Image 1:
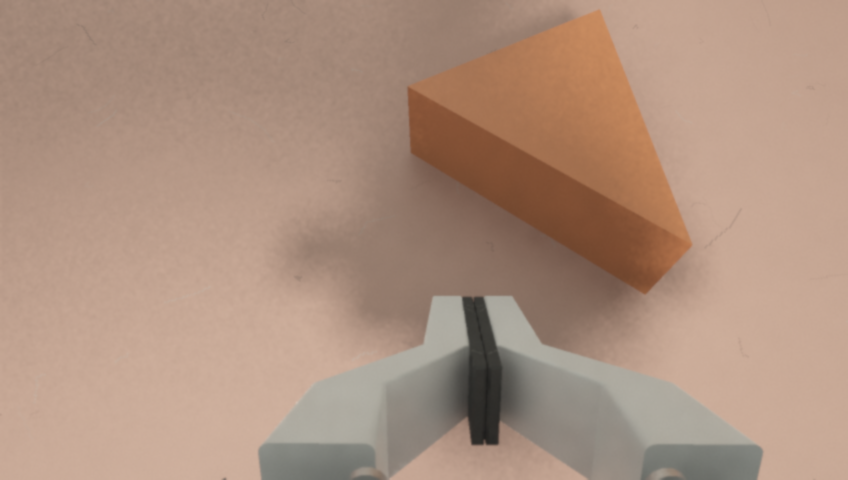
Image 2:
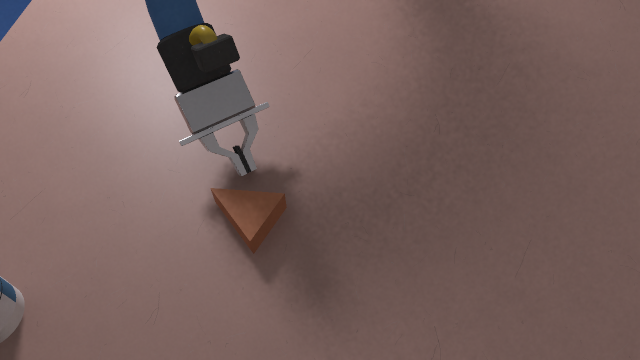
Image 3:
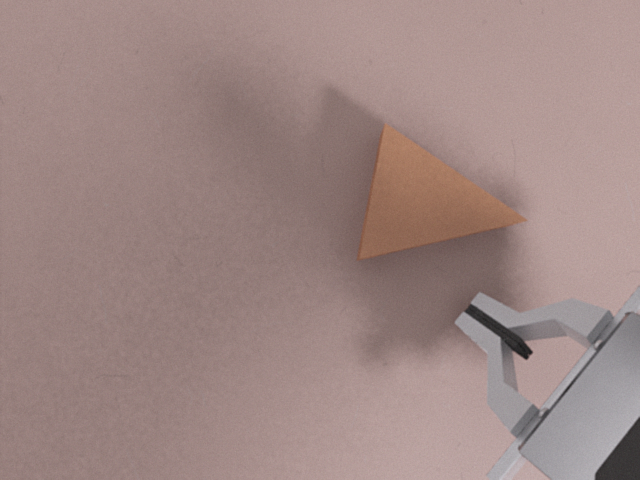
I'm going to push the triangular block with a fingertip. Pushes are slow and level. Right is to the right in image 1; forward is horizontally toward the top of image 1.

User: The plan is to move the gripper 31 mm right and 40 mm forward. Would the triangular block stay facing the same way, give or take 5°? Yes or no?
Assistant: No
